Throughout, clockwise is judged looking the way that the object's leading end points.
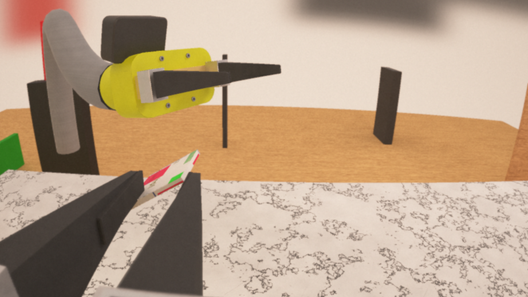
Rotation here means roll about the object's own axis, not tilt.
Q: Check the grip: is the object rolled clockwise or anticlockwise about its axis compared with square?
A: anticlockwise
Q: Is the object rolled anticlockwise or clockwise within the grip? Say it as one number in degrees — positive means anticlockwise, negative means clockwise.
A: +30
